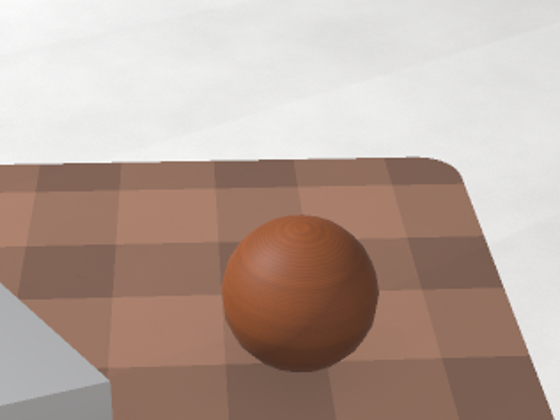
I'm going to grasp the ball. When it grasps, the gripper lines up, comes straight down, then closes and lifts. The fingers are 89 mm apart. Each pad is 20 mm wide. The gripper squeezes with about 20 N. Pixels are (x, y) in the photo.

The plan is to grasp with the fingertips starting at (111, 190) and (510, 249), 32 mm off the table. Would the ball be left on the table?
Yes
